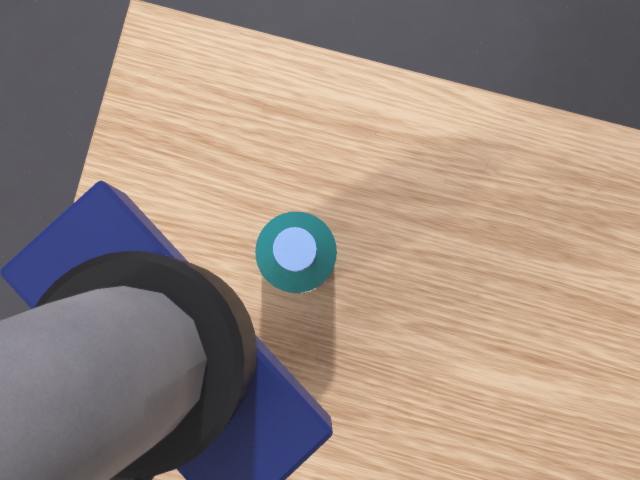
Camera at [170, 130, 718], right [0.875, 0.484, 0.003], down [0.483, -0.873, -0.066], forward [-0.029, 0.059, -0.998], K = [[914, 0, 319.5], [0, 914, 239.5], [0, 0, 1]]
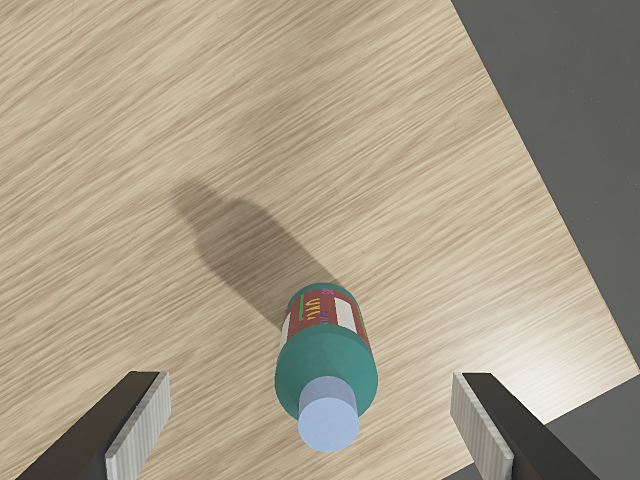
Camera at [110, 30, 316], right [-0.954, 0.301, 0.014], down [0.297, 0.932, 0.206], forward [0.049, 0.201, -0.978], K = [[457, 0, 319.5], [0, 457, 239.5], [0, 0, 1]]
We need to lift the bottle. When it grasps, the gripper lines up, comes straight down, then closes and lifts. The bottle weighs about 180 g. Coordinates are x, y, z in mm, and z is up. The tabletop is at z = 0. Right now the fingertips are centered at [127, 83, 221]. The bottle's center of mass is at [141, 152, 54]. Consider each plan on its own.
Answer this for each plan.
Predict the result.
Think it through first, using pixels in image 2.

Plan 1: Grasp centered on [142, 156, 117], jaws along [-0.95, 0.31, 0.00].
Open fingertips: [263, 416] and [395, 416]
Their height above the table: 117 mm
Way in: clear.
The fingers overlap it by 13 mm from their tips.
Width at the pads: 27 mm
Once gripped, the pads press on it head-on.
Weight: about 180 g
Center of mass: [324, 351], 4 mm horizontally from the middle of where it's gripped
The pads can hold that.
Answer: It's held firmly, and lifts cleanly.

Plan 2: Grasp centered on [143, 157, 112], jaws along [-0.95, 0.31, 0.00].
Open fingertips: [262, 413] and [391, 413]
Their height above the table: 112 mm
Way in: clear.
The fingers overlap it by 17 mm from their tips.
Width at the pads: 27 mm
Once gripped, the pads press on it head-on.
Weight: about 180 g
Center of mass: [324, 351], 5 mm horizontally from the middle of where it's gripped
The pads can hold that.
Answer: It's held firmly, and lifts cleanly.

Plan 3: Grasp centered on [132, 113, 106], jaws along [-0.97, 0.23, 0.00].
Open fingertips: [256, 328] and [387, 318]
Their height above the table: 106 mm
Way in: clear.
Between the pads: nothing. They close 18 mm to the side of it.
Answer: The fingers miss it, and close on air.

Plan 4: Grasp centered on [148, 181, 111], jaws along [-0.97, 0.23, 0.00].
Open fingertips: [268, 460] and [393, 451]
Their height above the table: 111 mm
Way in: clear.
Between the pads: nothing. They close 11 mm to the side of it.
Answer: The fingers miss it, and close on air.

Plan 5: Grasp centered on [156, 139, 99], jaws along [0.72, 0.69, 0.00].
Open fingertips: [263, 425] and [321, 325]
Their height above the table: 99 mm
Way in: clear.
The fingers overlap it by 8 mm from their tips.
They meet a corner or a slope.
That's too steep for friction to hold.
Answer: It slips out as the fingers close.

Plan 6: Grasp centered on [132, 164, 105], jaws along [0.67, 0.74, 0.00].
Open fingertips: [326, 461] and [379, 359]
Their height above the table: 105 mm
Way in: clear.
The fingers overlap it by 25 mm from their tips.
They meet a corner or a slope.
That's too steep for friction to hold.
Answer: It slips out of the fingers as they lift.
